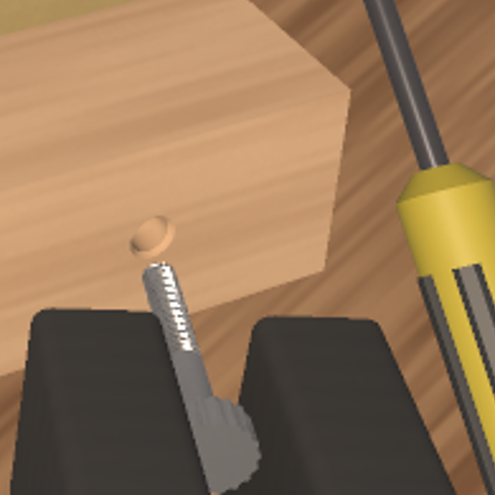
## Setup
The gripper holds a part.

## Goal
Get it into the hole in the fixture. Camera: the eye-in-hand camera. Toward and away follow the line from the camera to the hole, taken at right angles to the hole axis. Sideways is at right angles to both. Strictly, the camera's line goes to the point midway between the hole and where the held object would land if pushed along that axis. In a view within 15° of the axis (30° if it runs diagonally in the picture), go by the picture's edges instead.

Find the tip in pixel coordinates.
(158, 275)
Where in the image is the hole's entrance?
(152, 238)
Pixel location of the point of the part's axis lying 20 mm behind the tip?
(209, 445)
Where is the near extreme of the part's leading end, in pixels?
(150, 263)
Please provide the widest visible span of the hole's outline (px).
41 px
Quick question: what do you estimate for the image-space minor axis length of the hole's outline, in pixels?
27 px
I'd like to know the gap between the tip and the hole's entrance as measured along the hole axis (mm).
1.9 mm
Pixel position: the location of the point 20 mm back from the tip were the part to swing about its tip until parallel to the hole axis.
(298, 440)
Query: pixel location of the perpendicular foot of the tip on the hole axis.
(164, 251)
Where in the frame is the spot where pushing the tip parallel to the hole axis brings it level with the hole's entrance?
(147, 261)
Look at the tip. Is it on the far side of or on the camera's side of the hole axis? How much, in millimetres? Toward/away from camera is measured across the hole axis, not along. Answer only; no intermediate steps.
Far side, 1.9 mm
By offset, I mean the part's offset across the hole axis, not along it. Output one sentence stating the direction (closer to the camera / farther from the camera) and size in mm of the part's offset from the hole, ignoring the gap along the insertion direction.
The part is 1.9 mm farther from the camera.
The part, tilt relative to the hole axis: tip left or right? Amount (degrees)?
Right, 16°
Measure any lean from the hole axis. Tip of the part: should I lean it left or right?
Left.
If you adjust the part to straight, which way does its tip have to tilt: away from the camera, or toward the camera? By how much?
Toward the camera, 15 degrees
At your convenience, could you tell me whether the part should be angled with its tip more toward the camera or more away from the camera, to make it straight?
Toward
